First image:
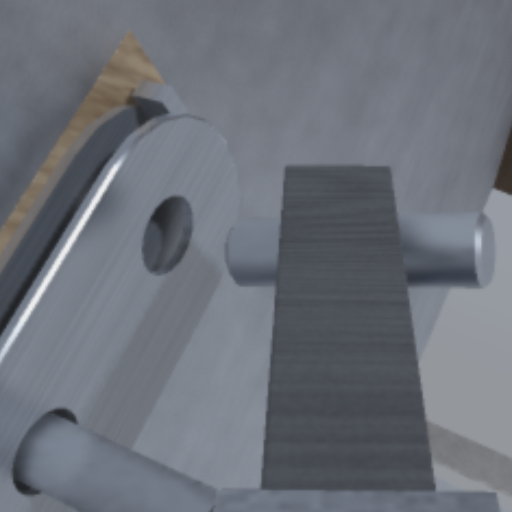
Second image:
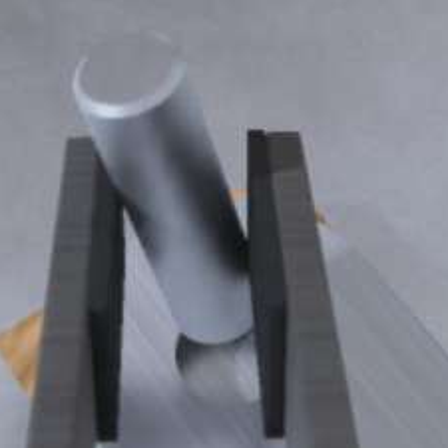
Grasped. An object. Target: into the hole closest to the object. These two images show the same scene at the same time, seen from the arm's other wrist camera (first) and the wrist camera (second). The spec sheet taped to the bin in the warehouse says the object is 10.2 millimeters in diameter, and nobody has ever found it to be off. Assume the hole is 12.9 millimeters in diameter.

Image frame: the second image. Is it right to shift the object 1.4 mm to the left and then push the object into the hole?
Not yet. That move goes the wrong way. Tilt the object's rear end 13 degrees to the right and 9 degrees toward the viewer, pivoting on its leading end. Move the object 1.4 mm to the right. Then guide it straight in.
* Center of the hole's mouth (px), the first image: [168, 235]
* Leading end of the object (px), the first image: [239, 252]
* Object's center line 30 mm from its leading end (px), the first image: [434, 250]
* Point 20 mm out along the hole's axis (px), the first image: [277, 271]
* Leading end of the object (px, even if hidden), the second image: [219, 307]
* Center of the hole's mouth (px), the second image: [230, 352]
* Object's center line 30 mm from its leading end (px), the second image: [148, 124]
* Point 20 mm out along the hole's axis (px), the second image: [233, 277]
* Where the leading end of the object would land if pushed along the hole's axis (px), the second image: [218, 355]
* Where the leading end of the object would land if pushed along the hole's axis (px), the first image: [166, 229]
